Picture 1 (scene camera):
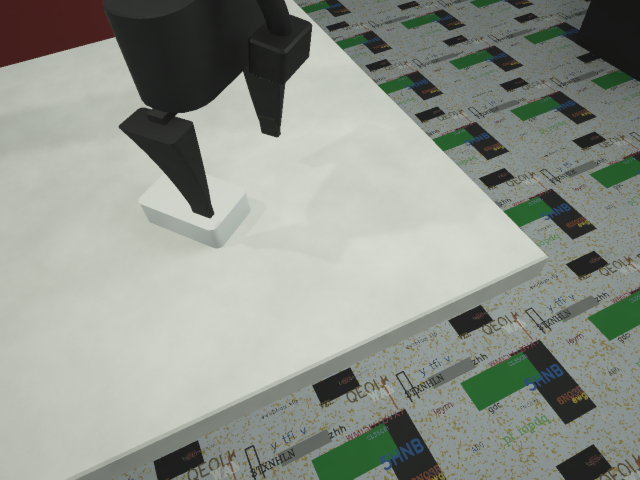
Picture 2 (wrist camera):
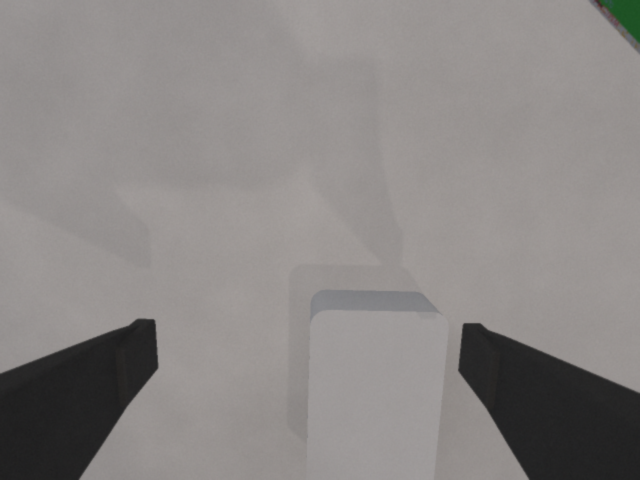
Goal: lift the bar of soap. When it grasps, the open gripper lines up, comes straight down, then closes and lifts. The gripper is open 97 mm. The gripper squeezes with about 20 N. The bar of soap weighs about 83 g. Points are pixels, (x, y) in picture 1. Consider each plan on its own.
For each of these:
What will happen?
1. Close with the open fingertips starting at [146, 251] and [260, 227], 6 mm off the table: It slips out as the fingers close.
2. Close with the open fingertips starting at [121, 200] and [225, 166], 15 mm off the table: It slips out as the fingers close.
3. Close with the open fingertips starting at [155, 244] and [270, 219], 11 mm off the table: It slips out as the fingers close.
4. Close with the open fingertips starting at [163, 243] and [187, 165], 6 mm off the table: It's held firmly, and lifts cleanly.
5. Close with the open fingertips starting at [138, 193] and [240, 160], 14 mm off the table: A finger catches its edge, and pushes it aside.
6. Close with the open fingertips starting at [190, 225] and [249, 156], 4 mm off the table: A finger hits the bar of soap on the way in.
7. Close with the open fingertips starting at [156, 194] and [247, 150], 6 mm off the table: A finger hits the bar of soap on the way in.
